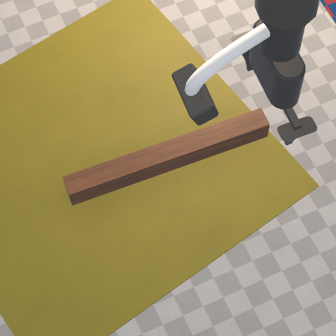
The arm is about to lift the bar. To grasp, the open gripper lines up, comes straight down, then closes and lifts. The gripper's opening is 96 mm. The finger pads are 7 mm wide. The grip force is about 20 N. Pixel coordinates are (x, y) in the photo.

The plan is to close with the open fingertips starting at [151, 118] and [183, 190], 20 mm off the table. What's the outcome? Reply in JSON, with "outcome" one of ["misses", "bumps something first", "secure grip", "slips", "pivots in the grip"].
{"outcome": "secure grip"}
